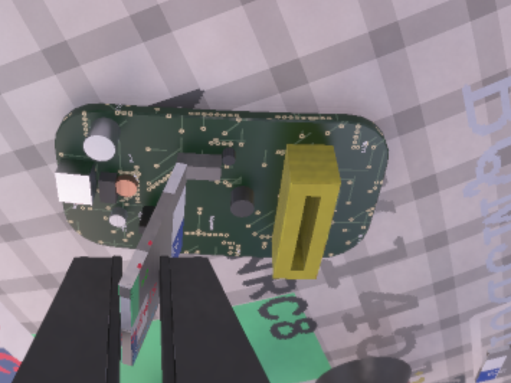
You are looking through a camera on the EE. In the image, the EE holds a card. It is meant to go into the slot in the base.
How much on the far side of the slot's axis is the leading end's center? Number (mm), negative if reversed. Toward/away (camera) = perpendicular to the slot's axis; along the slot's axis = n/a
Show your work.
Leading end at (179, 207), slot at (305, 235)
Gap along the axis ≈ 8.3 mm
Pushed straight in, it lands at (183, 181)
Its miss has a component of 56.4 px toward the camera
Scale that way ≈ 3.19 px/mm
Offset = 56.4 / 3.19 = 17.7 mm
So: -17.7

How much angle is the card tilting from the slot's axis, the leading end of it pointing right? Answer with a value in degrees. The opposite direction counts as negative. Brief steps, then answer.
Leading end at (179, 207)
30 mm back along its center line: (130, 321)
If it were straight, that would be at (161, 327)
The difference has a component of 31.0 px left
At about 5.99 px/mm, that's 31.0 / 5.99 = 5.2 mm
Its back end leans asin(5.2 / 30) = 10° that way, so its leading end points right
So: 10

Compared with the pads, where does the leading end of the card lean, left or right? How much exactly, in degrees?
19 deg right

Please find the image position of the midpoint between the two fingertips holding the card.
(140, 268)

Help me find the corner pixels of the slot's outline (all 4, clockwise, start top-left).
(306, 196), (321, 196), (303, 270), (290, 270)
